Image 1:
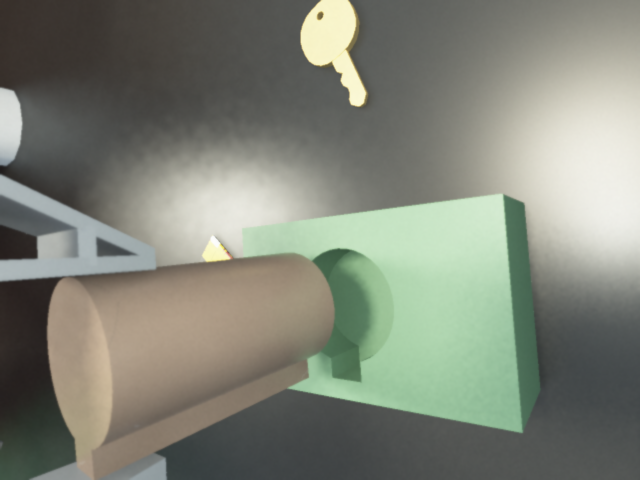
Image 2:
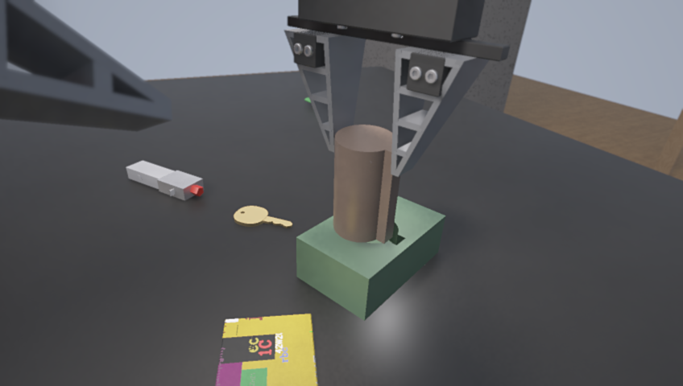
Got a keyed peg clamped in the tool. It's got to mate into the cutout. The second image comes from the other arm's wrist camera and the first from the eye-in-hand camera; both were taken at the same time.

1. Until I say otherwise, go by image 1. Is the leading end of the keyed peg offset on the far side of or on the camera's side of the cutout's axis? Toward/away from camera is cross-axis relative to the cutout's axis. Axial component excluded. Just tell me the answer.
Far side

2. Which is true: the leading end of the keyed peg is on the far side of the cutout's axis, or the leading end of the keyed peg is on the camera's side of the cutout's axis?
Far side

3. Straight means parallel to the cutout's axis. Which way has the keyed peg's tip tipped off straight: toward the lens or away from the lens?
Toward the lens, by 5°.

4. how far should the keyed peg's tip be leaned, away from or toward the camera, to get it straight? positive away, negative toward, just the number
+5°

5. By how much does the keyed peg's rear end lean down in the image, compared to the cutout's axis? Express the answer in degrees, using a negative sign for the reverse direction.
1

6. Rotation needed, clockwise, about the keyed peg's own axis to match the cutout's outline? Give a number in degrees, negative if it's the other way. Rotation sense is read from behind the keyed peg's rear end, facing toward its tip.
0

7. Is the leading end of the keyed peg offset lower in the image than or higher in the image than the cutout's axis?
Higher
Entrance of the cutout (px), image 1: (341, 305)
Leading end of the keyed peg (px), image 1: (292, 305)
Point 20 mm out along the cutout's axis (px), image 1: (304, 314)
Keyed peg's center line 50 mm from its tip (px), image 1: (148, 342)
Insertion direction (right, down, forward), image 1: [0.58, -0.01, 0.81]
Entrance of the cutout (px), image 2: (371, 227)
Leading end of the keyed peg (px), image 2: (359, 225)
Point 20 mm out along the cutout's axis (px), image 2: (374, 203)
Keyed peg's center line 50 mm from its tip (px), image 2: (363, 160)
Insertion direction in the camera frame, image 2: [-0.05, 0.87, 0.49]
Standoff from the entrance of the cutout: 8.5 mm
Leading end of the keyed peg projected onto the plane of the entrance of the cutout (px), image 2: (358, 235)
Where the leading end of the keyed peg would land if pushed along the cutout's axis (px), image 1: (307, 301)
